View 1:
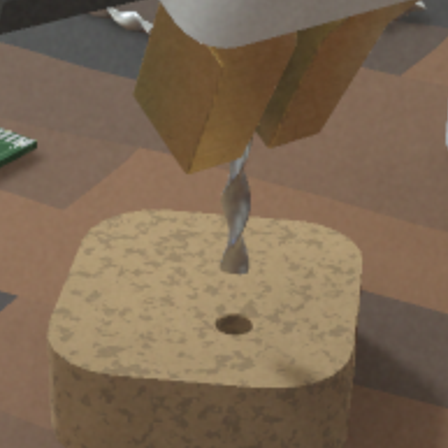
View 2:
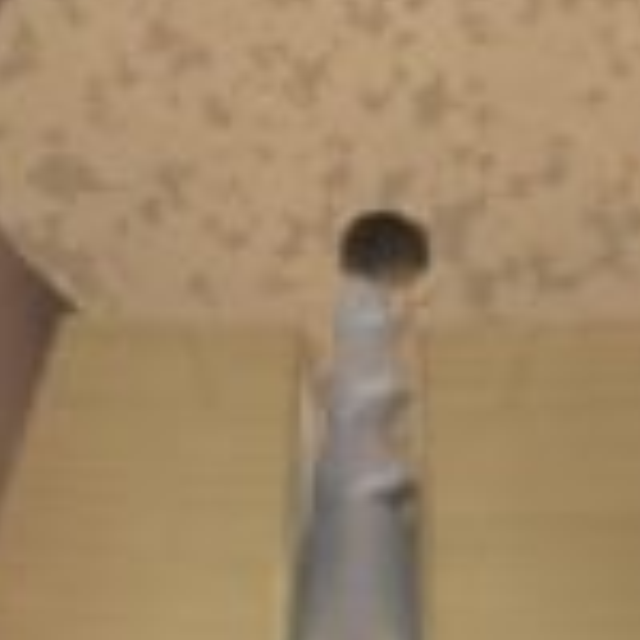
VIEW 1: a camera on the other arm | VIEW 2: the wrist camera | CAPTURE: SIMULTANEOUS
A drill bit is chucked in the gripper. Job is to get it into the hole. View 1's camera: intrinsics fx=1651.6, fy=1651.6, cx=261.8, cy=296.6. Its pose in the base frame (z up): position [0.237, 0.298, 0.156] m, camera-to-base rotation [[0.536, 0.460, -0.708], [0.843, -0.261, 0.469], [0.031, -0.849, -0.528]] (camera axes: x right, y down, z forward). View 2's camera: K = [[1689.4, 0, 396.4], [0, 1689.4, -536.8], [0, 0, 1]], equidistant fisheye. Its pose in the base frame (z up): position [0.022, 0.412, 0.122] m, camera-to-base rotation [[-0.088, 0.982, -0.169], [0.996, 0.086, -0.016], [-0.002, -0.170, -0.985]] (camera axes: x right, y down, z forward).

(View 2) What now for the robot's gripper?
It's lined up and straight, so guide it straight in.
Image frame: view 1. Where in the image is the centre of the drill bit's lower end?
(234, 270)
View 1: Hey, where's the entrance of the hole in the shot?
(234, 324)
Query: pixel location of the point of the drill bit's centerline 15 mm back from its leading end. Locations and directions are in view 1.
(236, 183)
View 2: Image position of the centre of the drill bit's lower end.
(374, 307)
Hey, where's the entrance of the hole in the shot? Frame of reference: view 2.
(384, 255)
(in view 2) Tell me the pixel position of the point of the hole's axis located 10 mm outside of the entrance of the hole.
(382, 305)
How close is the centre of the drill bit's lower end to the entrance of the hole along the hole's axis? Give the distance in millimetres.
9.9 mm
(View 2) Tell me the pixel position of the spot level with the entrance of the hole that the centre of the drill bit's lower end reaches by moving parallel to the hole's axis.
(376, 257)
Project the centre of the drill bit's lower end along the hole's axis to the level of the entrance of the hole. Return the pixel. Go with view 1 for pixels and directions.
(232, 325)
